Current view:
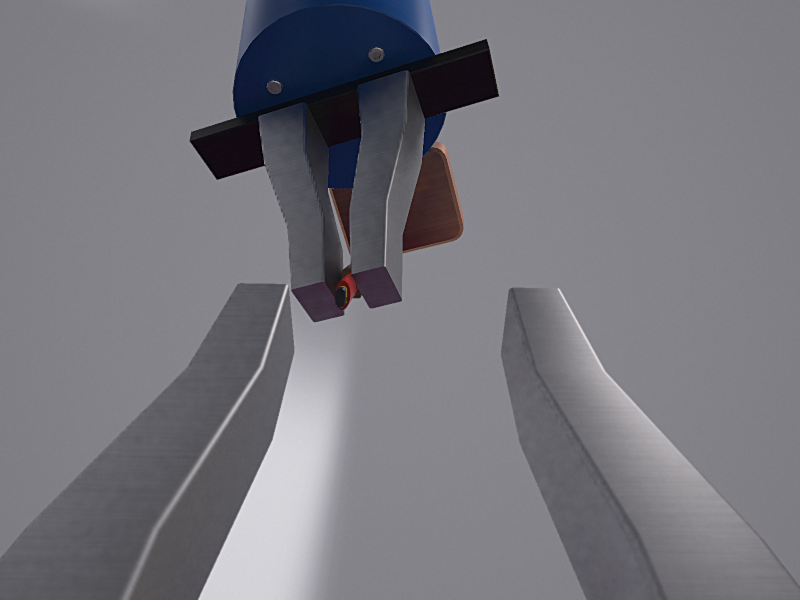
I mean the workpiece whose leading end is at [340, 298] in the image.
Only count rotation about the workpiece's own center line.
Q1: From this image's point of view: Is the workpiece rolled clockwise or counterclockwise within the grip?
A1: Clockwise
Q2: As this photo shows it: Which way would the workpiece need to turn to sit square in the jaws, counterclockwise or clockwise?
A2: Counterclockwise
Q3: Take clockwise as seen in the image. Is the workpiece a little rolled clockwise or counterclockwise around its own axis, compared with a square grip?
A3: Clockwise
